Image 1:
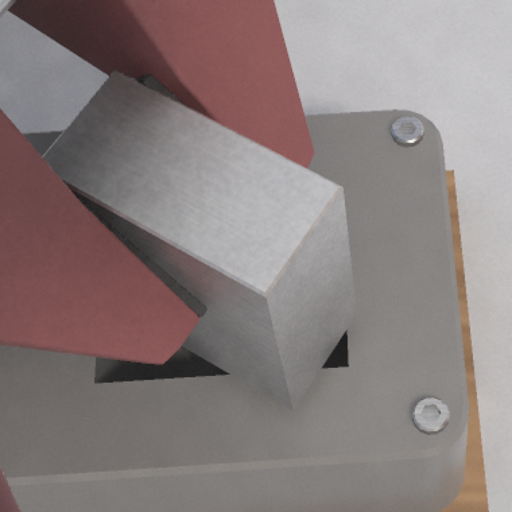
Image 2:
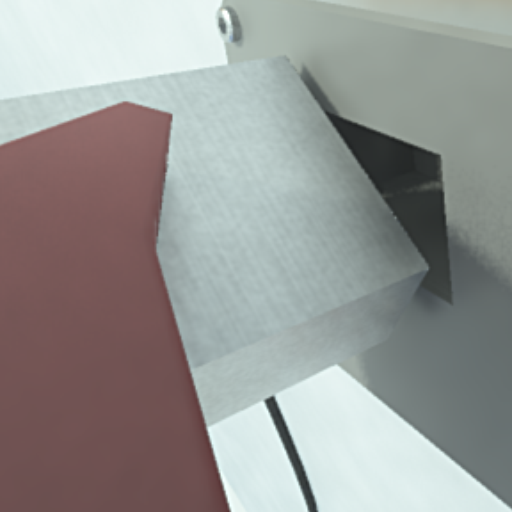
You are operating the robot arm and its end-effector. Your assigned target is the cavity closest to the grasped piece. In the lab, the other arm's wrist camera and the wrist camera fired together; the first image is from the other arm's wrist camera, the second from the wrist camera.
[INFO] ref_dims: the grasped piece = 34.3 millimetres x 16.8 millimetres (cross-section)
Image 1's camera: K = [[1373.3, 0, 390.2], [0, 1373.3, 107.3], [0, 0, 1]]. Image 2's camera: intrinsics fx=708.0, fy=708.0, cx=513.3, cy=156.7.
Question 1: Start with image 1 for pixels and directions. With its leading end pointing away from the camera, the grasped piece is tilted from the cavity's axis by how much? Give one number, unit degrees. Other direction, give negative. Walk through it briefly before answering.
Leading end at (225, 306)
30 mm back along its center line: (196, 209)
If it were straight, that would be at (197, 199)
The difference has a component of 9.4 px closer to the camera
At about 6.67 px/mm, that's 9.4 / 6.67 = 1.4 mm
Its rear end leans asin(1.4 / 30) = 3° that way, so its leading end points farther from the camera
So: 3

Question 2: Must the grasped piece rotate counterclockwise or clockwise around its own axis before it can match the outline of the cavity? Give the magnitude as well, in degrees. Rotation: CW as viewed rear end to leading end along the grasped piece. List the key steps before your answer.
Across its leading end, its midline runs from (192, 353) to (257, 260)
Matched to the cavity, that would run from (225, 360) to (226, 253)
So it's rolled about 34° clockwise
So: 34° counterclockwise
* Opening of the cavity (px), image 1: (222, 315)
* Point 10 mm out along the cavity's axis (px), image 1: (213, 283)
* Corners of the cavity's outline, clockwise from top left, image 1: (102, 267), (343, 251), (348, 366), (94, 383)
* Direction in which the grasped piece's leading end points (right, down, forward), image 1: [0.02, 0.53, 0.85]
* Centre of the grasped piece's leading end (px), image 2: (338, 195)
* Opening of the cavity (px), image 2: (357, 189)
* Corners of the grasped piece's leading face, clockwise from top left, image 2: (287, 54), (431, 266), (389, 338), (266, 141)
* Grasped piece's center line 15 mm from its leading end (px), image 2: (221, 232)
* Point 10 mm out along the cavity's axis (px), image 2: (285, 215)
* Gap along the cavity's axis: 2.3 mm
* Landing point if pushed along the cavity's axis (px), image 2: (354, 189)
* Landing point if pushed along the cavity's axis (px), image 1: (227, 313)
